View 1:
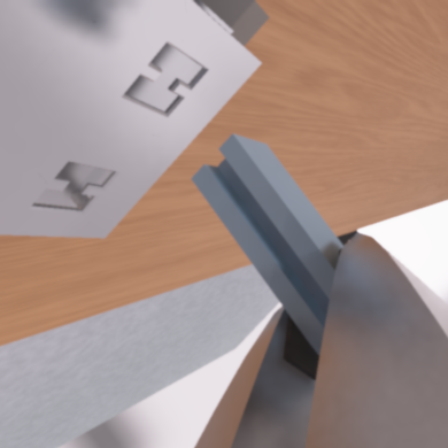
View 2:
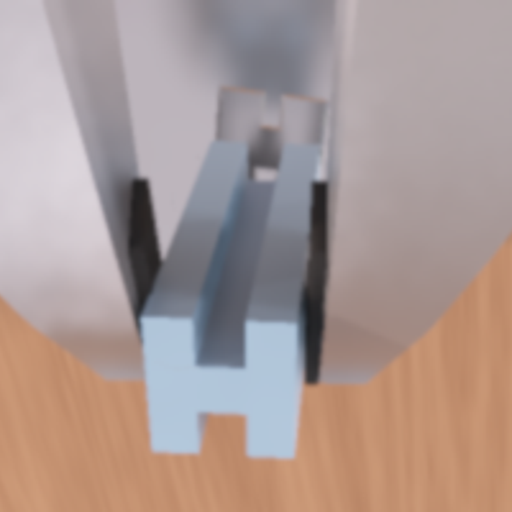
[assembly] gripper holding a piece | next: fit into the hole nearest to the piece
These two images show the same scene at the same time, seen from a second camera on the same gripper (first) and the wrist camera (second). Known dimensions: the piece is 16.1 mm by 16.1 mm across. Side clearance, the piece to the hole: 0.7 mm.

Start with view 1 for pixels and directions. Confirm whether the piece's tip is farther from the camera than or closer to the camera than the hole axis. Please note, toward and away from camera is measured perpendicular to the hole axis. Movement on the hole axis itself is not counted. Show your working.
View 1: tip at (230, 160), hole at (167, 82)
View 2: tip at (265, 198), hole at (268, 150)
Let g be the gap along the axis, d the offset away from view 1's camera, and s the offset to the right in view 1
s ≈ -0.7 mm
In view 1 it looks 22.5 mm out along the axis: 0.8 g + 0.6 d = 22.5
In view 2 it looks 6.7 mm out along the axis: 0.29 g + 0.91 d + 0.3 s = 6.7
Solving: g = 29.5 mm, d = -1.8 mm
=> Closer
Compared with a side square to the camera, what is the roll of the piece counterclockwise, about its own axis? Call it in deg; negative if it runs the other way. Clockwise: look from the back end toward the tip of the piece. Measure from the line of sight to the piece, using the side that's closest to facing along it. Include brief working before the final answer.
Across its tip, its midline runs from (210, 181) to (250, 139)
Square to the camera, that would run from (204, 178) to (255, 142)
So it's rolled about 23° counterclockwise
=> 23
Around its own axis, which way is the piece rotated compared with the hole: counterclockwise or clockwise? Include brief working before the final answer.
Across its tip, its midline runs from (210, 181) to (250, 139)
Matched to the hole, that would run from (208, 180) to (252, 139)
So it's rolled about 6° counterclockwise
=> Counterclockwise
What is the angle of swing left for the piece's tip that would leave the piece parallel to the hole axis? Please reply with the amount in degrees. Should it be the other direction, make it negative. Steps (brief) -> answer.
Tip at (230, 160)
30 mm back along its center line: (297, 252)
If it were straight, that would be at (303, 247)
The difference has a component of 7.4 px left
At about 3.99 px/mm, that's 7.4 / 3.99 = 1.9 mm
Its back end leans asin(1.9 / 30) = 4° that way, so its tip points right
=> 4
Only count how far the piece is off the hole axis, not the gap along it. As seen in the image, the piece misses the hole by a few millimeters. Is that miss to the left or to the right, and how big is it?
To the left, 0.7 mm
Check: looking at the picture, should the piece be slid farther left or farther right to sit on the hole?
Farther right
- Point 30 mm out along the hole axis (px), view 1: (235, 162)
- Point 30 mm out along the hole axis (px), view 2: (265, 213)
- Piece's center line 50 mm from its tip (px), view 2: (230, 348)
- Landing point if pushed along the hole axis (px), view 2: (269, 137)
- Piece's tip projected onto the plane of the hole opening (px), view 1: (162, 80)
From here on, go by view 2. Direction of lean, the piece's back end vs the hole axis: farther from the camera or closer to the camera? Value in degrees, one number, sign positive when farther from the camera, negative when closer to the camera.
0
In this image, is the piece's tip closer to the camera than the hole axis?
Yes
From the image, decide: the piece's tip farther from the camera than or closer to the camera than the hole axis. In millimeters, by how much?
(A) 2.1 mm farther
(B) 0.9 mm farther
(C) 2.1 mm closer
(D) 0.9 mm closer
C
